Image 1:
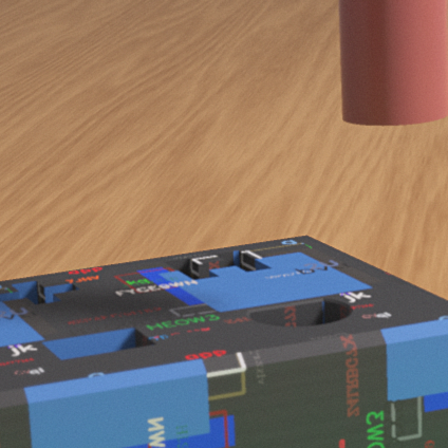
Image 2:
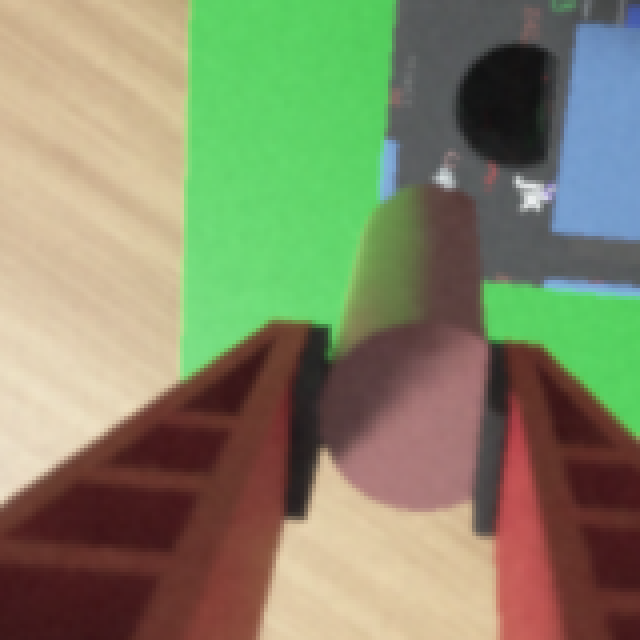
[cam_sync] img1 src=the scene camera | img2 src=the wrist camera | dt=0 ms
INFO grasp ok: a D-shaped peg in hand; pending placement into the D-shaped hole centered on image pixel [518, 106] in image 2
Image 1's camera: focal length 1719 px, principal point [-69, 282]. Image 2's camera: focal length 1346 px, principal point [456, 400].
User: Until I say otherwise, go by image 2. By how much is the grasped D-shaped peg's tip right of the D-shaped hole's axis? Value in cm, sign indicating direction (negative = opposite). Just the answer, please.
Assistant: -1.2

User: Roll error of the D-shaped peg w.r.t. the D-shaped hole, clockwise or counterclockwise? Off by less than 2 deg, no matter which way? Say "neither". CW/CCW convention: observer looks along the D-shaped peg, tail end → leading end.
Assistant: neither

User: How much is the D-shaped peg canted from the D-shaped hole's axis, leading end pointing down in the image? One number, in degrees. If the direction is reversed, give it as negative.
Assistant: 0

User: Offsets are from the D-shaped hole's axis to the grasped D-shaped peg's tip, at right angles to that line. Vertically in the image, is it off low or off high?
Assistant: Low

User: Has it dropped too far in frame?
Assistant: Yes

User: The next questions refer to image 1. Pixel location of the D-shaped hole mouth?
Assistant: [299, 311]

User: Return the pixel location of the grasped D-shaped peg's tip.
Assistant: [394, 116]

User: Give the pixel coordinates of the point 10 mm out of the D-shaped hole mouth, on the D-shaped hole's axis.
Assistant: [297, 254]

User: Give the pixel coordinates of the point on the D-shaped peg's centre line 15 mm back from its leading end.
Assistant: [392, 22]

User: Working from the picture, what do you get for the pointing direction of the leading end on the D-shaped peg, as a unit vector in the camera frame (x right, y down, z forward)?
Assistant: [0.09, 0.96, 0.26]

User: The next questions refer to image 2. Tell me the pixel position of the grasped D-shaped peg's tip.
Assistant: [429, 253]

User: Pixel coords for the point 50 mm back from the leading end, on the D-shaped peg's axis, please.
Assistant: [422, 408]

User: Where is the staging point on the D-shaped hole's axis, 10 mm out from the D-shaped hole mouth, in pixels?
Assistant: [522, 118]

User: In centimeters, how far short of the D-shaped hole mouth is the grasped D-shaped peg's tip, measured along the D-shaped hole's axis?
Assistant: 3.3 cm

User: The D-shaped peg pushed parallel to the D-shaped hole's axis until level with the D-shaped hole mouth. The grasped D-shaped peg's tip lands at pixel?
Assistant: [432, 191]

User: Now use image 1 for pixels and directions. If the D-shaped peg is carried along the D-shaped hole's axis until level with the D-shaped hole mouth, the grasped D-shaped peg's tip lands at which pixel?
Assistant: [399, 315]
